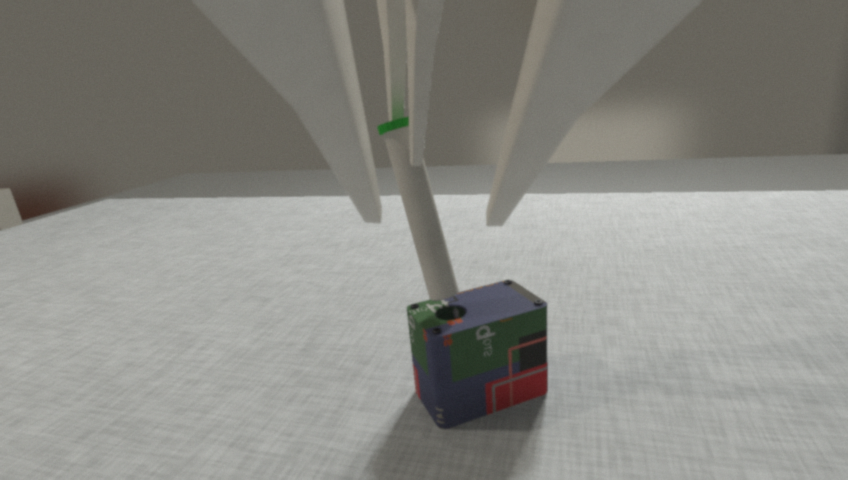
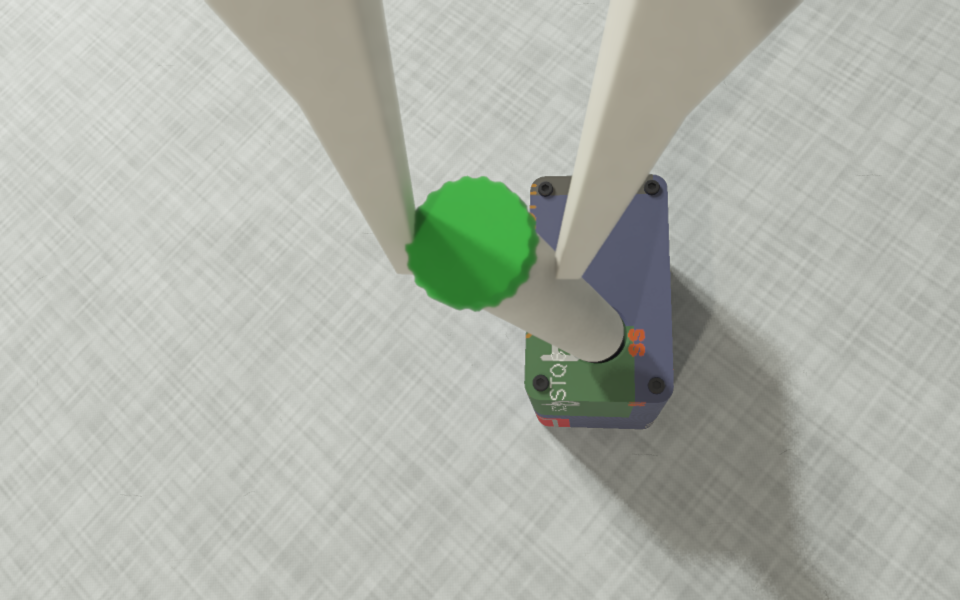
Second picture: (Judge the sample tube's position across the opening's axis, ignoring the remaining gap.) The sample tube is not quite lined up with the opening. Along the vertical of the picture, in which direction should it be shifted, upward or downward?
Upward
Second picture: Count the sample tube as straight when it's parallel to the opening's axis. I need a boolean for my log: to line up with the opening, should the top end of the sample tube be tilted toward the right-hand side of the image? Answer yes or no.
yes
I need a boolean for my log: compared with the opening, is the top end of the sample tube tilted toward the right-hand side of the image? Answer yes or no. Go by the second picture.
no
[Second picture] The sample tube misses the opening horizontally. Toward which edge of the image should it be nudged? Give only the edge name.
right
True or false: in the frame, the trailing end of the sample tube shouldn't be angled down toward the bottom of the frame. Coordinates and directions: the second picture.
True
